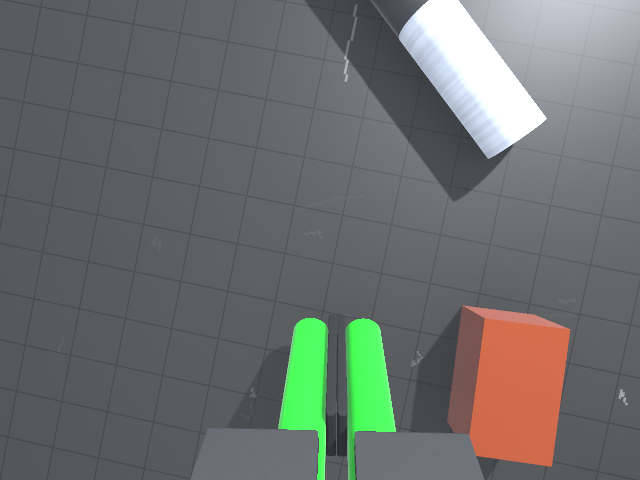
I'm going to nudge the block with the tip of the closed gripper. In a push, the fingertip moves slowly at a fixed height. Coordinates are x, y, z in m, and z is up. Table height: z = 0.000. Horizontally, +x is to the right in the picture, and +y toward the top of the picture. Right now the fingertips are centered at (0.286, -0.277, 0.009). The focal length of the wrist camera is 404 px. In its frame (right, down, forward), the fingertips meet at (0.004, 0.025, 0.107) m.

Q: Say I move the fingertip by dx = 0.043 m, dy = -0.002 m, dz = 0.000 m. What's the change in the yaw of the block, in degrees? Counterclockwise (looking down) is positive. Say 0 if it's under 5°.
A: -40

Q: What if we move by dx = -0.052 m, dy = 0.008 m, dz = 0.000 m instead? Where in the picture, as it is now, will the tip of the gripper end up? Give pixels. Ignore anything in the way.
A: (144, 301)

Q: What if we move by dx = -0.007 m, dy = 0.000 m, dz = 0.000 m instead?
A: (312, 331)

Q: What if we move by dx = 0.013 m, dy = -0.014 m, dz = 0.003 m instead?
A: (388, 390)

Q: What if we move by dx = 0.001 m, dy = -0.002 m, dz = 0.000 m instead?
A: (339, 340)

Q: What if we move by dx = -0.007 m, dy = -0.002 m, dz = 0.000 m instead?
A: (309, 340)
